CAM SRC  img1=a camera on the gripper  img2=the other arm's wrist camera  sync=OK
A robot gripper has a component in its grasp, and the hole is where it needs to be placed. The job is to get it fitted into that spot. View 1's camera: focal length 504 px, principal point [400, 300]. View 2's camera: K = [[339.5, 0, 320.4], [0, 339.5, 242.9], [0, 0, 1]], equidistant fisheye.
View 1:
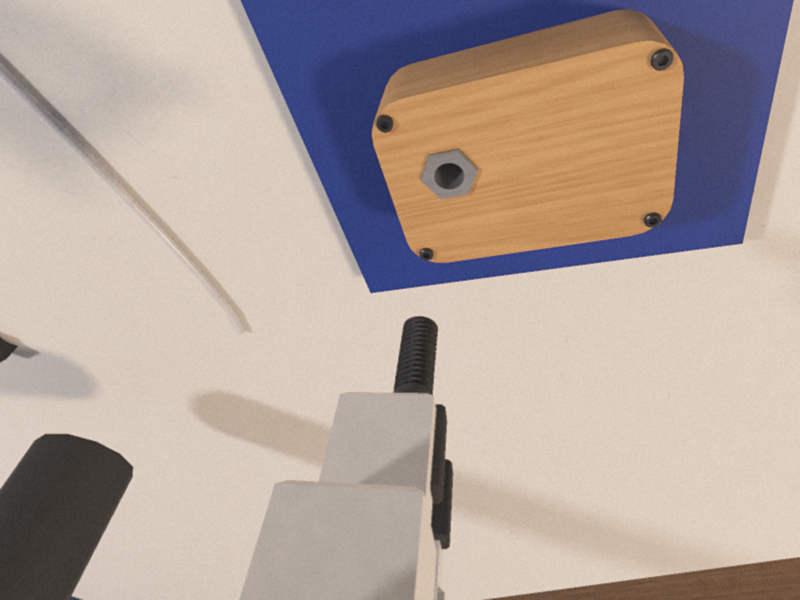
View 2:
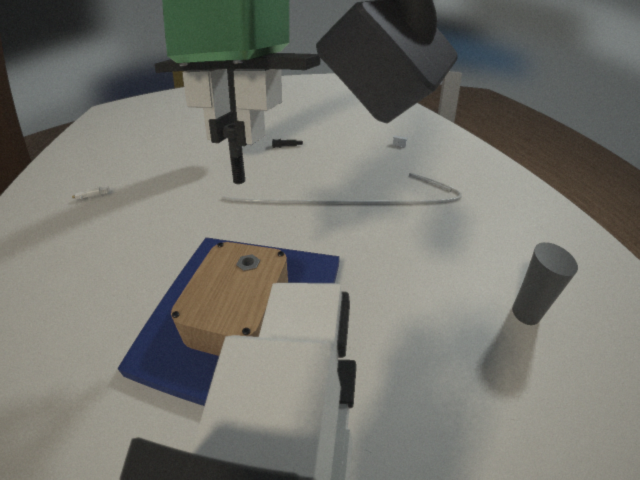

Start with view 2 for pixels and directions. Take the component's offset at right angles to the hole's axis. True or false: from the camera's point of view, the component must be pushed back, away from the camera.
False
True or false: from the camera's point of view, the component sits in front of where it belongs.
False
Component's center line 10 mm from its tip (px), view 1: [416, 363]
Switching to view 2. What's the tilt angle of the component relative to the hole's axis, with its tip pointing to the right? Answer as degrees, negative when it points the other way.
0
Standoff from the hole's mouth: 62 mm
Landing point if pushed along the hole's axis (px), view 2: [250, 258]
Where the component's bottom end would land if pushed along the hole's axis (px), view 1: [438, 177]
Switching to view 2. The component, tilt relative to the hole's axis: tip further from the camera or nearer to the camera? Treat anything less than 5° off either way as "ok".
ok
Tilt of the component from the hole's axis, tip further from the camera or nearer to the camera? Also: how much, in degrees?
0°
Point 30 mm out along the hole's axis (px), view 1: [443, 236]
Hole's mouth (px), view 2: [248, 261]
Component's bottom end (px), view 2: [239, 181]
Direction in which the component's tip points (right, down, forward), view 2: [-0.01, 0.79, 0.62]
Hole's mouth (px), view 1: [449, 176]
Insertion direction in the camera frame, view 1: [0.12, -0.70, 0.71]
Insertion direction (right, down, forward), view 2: [-0.01, 0.79, 0.62]
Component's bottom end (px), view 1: [420, 327]
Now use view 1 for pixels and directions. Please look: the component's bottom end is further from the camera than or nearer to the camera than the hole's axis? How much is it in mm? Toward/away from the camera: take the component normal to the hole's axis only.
1 mm further
